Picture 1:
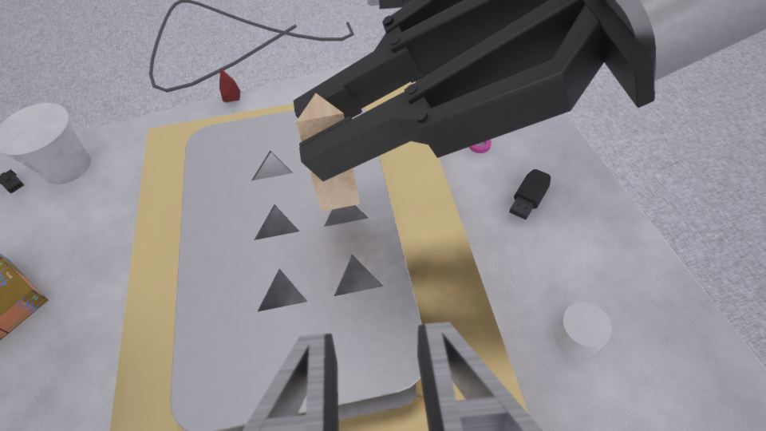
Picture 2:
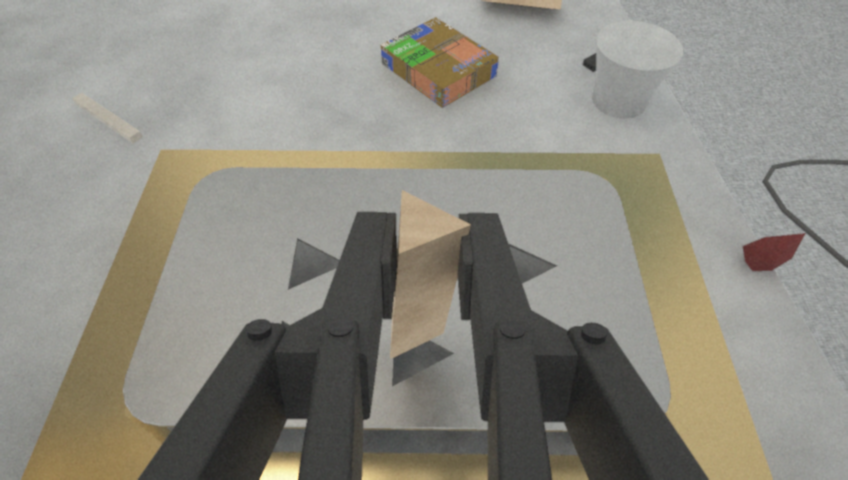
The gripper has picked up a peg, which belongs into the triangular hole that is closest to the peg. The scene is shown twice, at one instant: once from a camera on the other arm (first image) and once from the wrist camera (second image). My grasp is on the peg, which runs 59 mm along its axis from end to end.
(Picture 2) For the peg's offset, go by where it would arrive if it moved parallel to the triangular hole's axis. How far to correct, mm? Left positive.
-1.4 mm
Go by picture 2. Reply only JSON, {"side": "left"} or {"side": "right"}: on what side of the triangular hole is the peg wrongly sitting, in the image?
{"side": "left"}
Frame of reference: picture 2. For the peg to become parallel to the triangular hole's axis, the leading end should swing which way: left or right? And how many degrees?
right, 5°
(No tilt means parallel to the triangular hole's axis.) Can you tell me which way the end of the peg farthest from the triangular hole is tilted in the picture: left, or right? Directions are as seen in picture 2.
Right
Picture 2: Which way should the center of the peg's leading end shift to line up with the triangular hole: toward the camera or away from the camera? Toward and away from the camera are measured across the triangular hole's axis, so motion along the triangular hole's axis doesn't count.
toward
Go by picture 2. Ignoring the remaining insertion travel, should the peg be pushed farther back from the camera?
No.
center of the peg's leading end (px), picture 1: (339,199)
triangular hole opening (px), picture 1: (344,211)
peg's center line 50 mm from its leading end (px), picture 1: (322,125)
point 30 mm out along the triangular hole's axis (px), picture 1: (336,177)
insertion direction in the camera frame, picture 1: [0.05, 0.56, 0.82]
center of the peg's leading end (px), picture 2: (408,331)
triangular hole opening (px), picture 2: (413,353)
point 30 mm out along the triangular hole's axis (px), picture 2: (412,311)
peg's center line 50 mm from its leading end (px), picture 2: (421,242)
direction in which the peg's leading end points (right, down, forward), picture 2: [-0.09, 0.60, 0.80]
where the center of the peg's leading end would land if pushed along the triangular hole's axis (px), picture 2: (409,349)
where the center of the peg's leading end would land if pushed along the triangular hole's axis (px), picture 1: (342,214)
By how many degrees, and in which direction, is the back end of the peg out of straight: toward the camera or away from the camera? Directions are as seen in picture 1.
5°, away from the camera
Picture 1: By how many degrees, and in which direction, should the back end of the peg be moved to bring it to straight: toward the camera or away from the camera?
5°, toward the camera
